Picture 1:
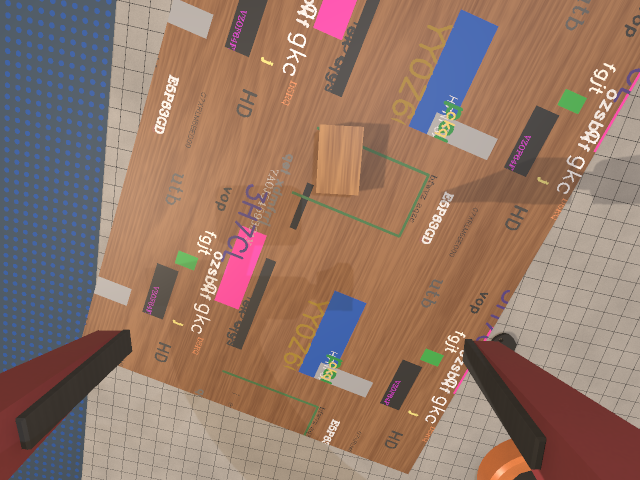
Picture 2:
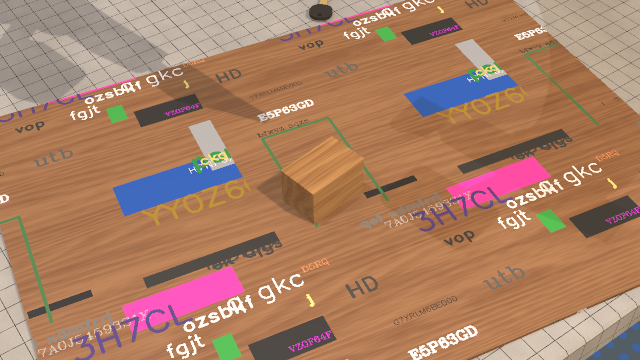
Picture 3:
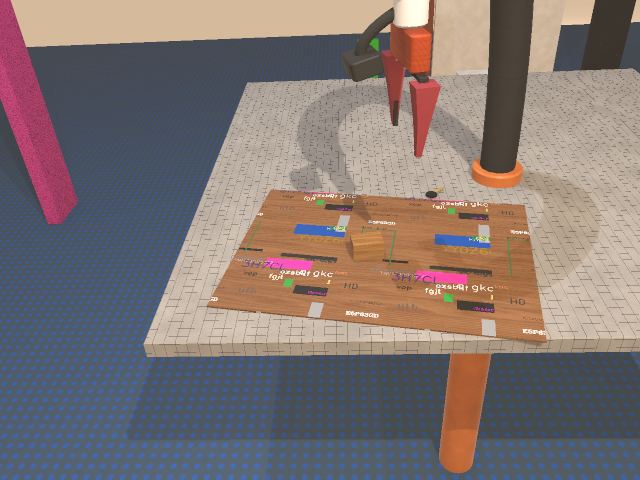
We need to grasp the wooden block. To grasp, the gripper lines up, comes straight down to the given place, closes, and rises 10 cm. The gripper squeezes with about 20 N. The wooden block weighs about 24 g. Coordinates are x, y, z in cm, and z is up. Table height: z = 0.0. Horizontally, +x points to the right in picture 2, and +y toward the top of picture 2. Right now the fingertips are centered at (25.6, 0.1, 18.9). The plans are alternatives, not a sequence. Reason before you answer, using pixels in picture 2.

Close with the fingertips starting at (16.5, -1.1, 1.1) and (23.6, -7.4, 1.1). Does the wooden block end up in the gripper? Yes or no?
Open fingertips: (254, 167) and (362, 237)
Their height above the table: 1.1 cm
Way in: clear.
The fingers overlap it by 1.7 cm from their tips.
Width at the pads: 2.9 cm
Once gripped, the pads press on it head-on.
Weight: about 24 g
Center of mass: (323, 179), 2.1 cm horizontally from the middle of where it's gripped
The pads can hold that.
Answer: Yes

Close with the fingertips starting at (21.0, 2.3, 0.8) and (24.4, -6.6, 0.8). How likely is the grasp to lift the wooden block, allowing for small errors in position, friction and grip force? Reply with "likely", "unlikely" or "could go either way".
Open fingertips: (320, 137) and (373, 231)
Their height above the table: 0.8 cm
Way in: clear.
The fingers overlap it by 2.1 cm from their tips.
Width at the pads: 3.2 cm
Once gripped, the pads press on it about 10° from head-on.
Weight: about 24 g
Center of mass: (323, 179), 1.8 cm horizontally from the middle of where it's gripped
The pads can hold that.
Answer: likely

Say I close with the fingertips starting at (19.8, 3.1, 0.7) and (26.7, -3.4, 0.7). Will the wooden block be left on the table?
Open fingertips: (303, 129) and (406, 194)
Their height above the table: 0.7 cm
Way in: clear.
Between the pads: nothing. They close 0.5 cm to the side of it.
Answer: Yes

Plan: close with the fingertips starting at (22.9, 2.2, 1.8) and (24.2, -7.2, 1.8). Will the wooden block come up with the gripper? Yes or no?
Open fingertips: (347, 126) and (371, 228)
Their height above the table: 1.8 cm
Way in: clear.
The fingers overlap it by 1.1 cm from their tips.
They meet a corner or a slope.
That's too steep for friction to hold.
Answer: No

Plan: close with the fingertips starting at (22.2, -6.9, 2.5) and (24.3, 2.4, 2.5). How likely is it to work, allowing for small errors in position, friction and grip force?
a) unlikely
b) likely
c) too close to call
Open fingertips: (339, 217) and (367, 117)
Their height above the table: 2.5 cm
Way in: clear.
The fingers overlap it by 0.4 cm from their tips.
They meet a corner or a slope.
That's too steep for friction to hold.
Answer: a
